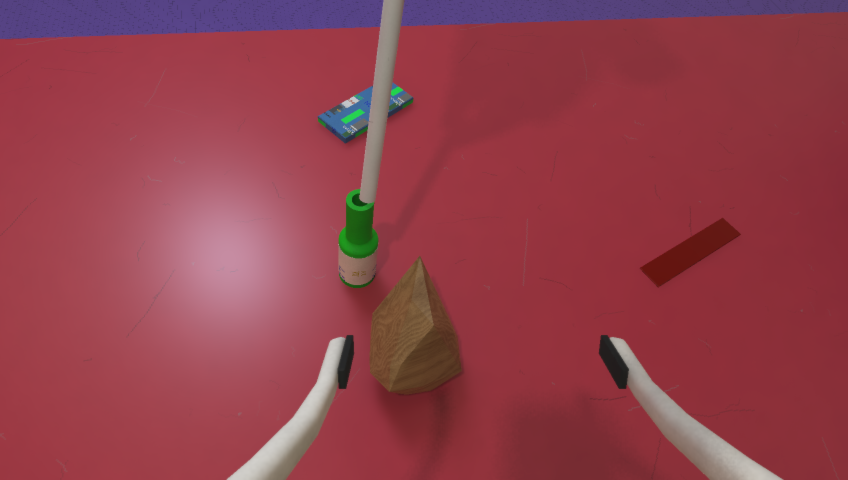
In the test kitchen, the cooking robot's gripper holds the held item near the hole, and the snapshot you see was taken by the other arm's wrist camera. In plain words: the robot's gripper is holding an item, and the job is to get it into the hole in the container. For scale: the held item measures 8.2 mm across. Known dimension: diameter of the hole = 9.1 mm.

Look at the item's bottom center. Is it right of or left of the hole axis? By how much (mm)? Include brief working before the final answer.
Bottom at (367, 198), hole at (360, 199)
Gap along the axis ≈ 10.3 mm
Pushed straight in, it lands at (366, 210)
Its miss has a component of 7.0 px right
Scale that way ≈ 1.9 px/mm
Offset = 7.0 / 1.9 = 3.7 mm
So: Right, 3.7 mm
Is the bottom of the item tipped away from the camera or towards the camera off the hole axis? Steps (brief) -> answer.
If it were straight, the item would be seen about 40° from end-on
It's seen about 53° from end-on
Its top leans 53 - 40 = 13° away from the camera, so its bottom points towards the camera
So: Towards
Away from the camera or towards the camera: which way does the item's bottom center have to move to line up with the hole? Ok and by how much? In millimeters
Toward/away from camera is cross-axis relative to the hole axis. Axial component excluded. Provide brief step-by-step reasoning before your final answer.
Bottom at (367, 198), hole at (360, 199)
Gap along the axis ≈ 10.3 mm
Pushed straight in, it lands at (366, 210)
Its miss has a component of 10.7 px towards the camera
Scale that way ≈ 1.47 px/mm
Offset = 10.7 / 1.47 = 7.3 mm
So: Away, 7.3 mm
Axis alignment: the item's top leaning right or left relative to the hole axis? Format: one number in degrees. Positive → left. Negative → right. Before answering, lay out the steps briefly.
Bottom at (367, 198)
50 mm back along its center line: (379, 110)
If it were straight, that would be at (371, 125)
The difference has a component of 6.9 px right
At about 2.26 px/mm, that's 6.9 / 2.26 = 3.1 mm
Its top leans asin(3.1 / 50) = 4° that way, so its bottom points left
So: -4
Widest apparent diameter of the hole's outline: 17 px
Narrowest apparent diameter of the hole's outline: 13 px
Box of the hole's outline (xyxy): [351, 193, 368, 206]
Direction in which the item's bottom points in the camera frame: [-0.17, 0.75, 0.64]
